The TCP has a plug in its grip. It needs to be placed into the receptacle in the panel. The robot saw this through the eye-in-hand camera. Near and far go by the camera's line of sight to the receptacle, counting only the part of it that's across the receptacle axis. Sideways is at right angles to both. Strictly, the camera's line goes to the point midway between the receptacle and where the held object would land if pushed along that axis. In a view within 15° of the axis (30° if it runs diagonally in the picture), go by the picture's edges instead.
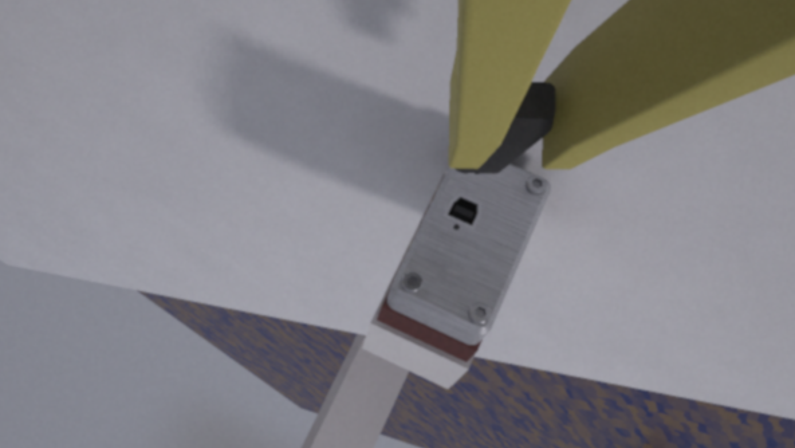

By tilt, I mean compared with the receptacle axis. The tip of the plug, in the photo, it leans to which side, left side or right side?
left
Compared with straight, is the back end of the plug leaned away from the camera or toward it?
Toward the camera
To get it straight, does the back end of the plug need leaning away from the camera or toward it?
Away from the camera
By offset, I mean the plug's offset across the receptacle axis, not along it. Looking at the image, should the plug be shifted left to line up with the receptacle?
No
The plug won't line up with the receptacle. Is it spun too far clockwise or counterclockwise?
It's spun 25.2° too far counterclockwise.
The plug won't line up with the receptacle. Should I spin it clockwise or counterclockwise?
Spin it 25.2° clockwise.
